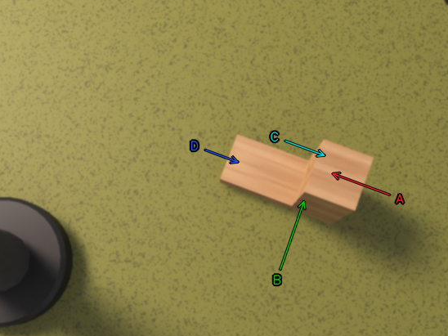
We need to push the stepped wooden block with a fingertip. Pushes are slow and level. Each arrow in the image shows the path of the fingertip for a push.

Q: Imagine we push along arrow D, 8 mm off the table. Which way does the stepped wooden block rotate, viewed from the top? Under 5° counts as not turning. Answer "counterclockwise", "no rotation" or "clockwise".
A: no rotation
